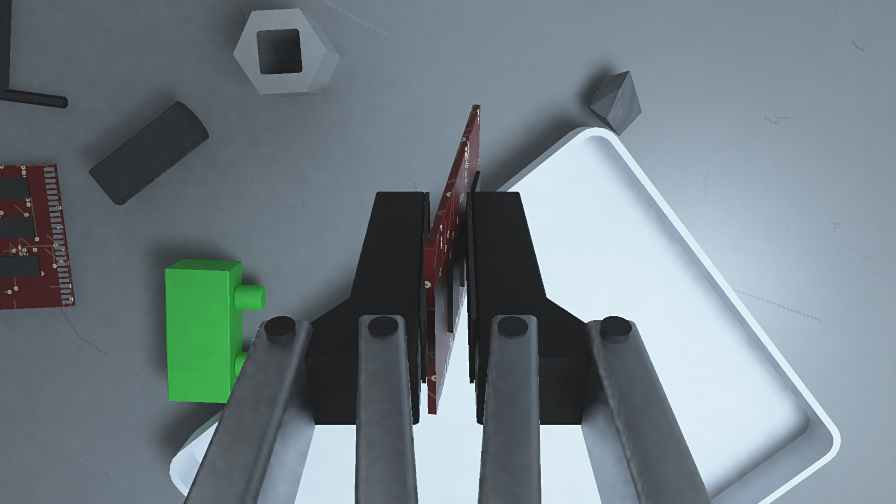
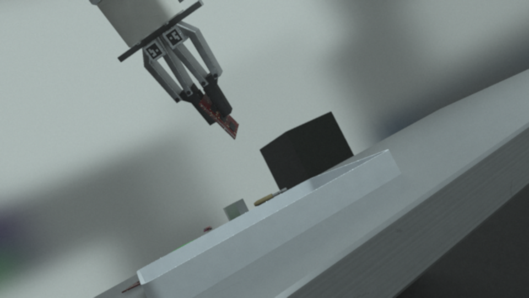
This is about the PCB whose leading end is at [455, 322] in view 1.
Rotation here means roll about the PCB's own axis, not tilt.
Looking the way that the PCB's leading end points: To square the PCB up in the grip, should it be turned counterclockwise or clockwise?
counterclockwise
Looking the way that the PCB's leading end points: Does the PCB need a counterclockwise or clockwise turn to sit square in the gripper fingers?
counterclockwise
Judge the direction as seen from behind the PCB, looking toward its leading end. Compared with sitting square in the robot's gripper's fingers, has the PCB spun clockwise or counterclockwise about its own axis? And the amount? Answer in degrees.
10° clockwise
